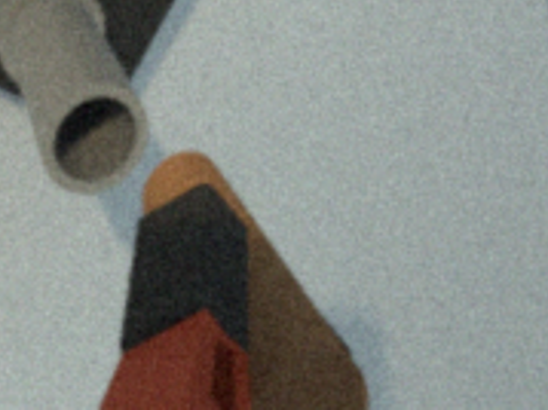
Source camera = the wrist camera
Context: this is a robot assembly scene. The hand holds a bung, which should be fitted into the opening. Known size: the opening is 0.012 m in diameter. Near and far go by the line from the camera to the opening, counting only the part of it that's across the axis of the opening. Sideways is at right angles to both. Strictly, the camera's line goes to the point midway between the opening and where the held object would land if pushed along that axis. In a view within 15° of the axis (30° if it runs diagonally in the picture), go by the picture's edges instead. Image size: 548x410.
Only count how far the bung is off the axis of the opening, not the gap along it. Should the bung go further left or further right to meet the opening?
left

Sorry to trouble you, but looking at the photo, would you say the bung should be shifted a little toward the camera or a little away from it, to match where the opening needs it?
toward
